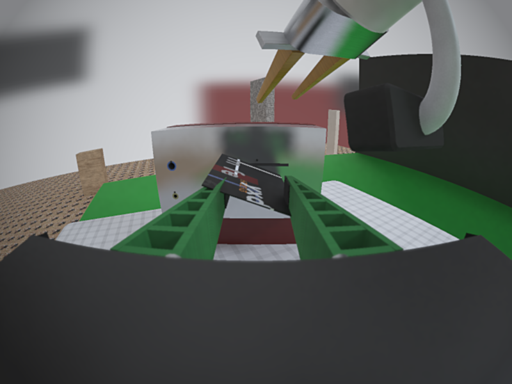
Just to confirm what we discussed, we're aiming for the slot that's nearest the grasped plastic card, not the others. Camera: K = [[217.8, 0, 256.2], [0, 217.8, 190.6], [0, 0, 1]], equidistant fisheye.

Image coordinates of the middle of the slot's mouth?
(257,164)

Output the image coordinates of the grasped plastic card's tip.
(251,164)

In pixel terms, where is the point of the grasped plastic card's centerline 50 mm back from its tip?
(252,181)

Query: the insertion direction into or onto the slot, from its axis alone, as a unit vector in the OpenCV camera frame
[0.00, -0.36, 0.93]

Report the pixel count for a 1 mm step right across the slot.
1.1

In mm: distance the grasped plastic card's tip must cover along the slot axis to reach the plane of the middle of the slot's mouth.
Unclear when looking along the axis: roughly 0 to 5 mm. A side view would help.

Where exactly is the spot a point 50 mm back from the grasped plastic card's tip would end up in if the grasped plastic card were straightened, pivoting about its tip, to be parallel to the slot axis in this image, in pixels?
(249,182)

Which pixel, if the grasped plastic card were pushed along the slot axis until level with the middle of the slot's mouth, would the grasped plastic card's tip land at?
(251,164)

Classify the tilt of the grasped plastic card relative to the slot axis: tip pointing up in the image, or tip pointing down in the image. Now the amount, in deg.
Down, 1°

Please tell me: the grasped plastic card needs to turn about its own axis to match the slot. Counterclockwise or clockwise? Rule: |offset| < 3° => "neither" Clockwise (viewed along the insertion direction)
Counterclockwise

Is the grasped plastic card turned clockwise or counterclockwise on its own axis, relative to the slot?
Clockwise

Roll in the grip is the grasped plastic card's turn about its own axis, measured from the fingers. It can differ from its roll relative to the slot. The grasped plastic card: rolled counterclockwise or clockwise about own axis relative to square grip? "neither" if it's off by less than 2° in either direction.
Clockwise

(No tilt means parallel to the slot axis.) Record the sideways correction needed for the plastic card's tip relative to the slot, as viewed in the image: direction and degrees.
Right, 2°

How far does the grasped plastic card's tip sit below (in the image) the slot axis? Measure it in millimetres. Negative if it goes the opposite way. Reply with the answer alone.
-1
